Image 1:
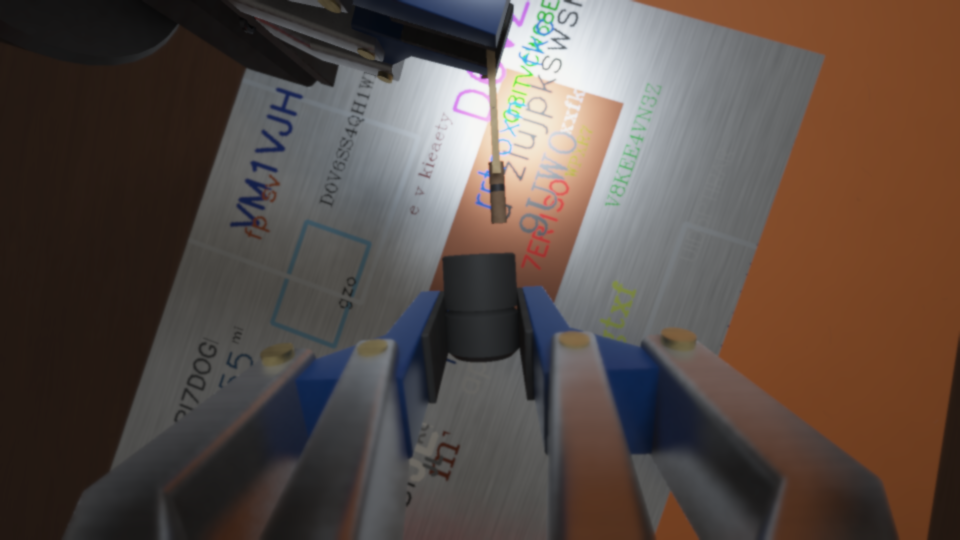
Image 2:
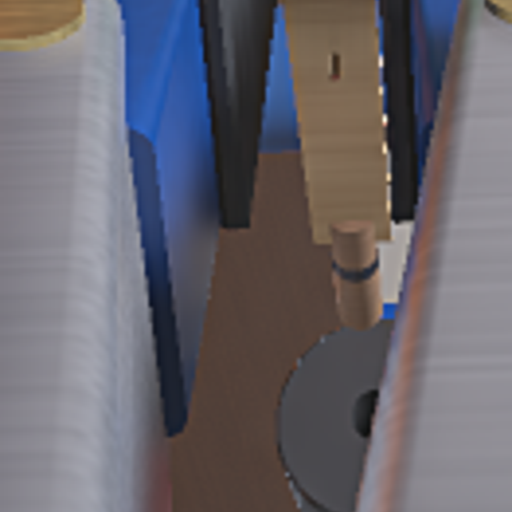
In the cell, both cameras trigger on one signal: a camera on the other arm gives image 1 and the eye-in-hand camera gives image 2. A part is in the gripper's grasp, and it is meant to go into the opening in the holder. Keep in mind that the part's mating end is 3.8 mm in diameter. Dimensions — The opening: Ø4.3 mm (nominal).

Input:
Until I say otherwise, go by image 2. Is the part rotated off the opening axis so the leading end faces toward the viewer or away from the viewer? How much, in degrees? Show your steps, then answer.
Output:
Leading end at (360, 310)
30 mm back along its center line: (337, 80)
If it were straight, that would be at (297, 83)
The difference has a component of 8.3 px toward the viewer
At about 11.31 px/mm, that's 8.3 / 11.31 = 0.7 mm
Its back end leans asin(0.7 / 30) = 1° that way, so its leading end points away from the viewer
Answer: 1° away

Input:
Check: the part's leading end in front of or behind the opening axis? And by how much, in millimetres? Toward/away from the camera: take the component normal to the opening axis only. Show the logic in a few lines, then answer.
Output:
Image 2: leading end at (360, 310), opening at (376, 414)
Image 1: leading end at (499, 223), opening at (478, 254)
Let g be the gap along the axis, d the offset away from image 2's camera, and s the offset to the right in image 2
s ≈ 1.1 mm
In image 2 it looks 7.9 mm out along the axis: 0.45 g + 0.89 d - 0.01 s = 7.9
In image 1 it looks 7.3 mm out along the axis: 1.0 g + 0.02 s = 7.3
Solving: g = 7.3 mm, d = 5.2 mm
Answer: 5.2 mm behind
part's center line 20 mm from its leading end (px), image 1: (494, 137)
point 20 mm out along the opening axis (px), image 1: (474, 171)
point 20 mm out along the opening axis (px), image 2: (339, 286)
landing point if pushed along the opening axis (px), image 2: (372, 354)
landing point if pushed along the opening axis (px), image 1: (500, 253)
